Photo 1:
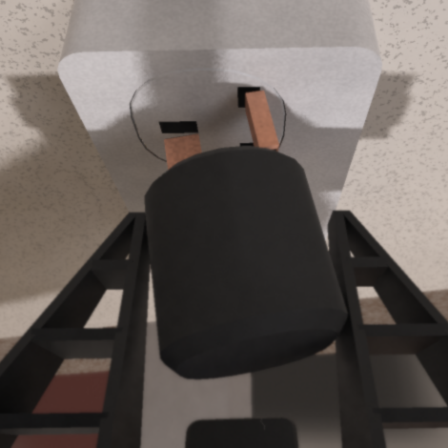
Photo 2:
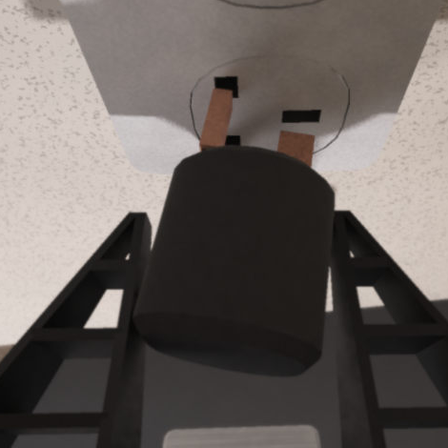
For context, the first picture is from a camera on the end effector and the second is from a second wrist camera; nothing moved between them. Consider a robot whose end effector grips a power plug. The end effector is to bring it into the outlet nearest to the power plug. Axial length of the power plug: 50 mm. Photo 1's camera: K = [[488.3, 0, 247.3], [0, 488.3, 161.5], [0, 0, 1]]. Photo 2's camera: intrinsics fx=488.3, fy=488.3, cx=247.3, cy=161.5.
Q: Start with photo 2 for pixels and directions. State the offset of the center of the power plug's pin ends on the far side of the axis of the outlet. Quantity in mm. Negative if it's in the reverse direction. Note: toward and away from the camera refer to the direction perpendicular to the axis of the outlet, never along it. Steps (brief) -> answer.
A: Photo 2: tip at (265, 131), outlet at (269, 117)
Photo 1: tip at (213, 134), outlet at (209, 126)
Let g be the gap along the axis, d the offset away from photo 2's camera, and s the offset to the right in photo 2
s ≈ -1.1 mm
In photo 2 it looks 3.3 mm out along the axis: 0.81 g + 0.59 d = 3.3
In photo 1 it looks 1.9 mm out along the axis: 0.82 g - 0.57 d + 0.08 s = 1.9
Solving: g = 3.2 mm, d = 1.2 mm
Answer: 1.2
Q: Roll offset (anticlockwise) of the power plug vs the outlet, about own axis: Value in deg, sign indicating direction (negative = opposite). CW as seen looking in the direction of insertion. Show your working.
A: Across its tip, its midline runs from (216, 124) to (314, 138)
Matched to the outlet, that would run from (217, 125) to (314, 138)
So it's rolled about 1° clockwise
Answer: -1
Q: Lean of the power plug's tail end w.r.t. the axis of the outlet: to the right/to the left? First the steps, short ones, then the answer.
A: Tip at (265, 131)
50 mm back along its center line: (224, 355)
If it were straight, that would be at (274, 359)
The difference has a component of 49.9 px to the left
At about 5.49 px/mm, that's 49.9 / 5.49 = 9.1 mm
Its tail end leans asin(9.1 / 50) = 10° that way, so its tip points to the right
Answer: left
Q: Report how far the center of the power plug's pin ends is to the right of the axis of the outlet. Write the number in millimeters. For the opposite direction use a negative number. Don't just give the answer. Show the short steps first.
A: Tip at (265, 131), outlet at (269, 117)
Gap along the axis ≈ 3.3 mm
Pushed straight in, it lands at (264, 120)
Its miss has a component of 4.7 px to the left
Scale that way ≈ 4.24 px/mm
Offset = 4.7 / 4.24 = 1.1 mm
Answer: -1.1
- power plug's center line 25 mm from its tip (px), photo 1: (232, 231)
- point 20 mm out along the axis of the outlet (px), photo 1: (207, 201)
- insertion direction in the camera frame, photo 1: [-0.01, -0.86, 0.51]
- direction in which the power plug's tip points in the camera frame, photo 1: [-0.20, -0.84, 0.51]
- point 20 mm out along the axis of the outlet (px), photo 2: (272, 192)
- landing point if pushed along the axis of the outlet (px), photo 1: (213, 123)
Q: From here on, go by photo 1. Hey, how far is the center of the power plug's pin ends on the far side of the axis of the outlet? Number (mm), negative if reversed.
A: -1.4
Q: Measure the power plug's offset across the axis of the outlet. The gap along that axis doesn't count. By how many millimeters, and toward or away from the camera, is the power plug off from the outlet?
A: 1.4 mm toward the camera.
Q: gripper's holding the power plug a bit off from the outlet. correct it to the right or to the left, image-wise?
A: to the left
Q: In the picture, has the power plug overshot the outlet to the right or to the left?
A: It has overshot to the right.
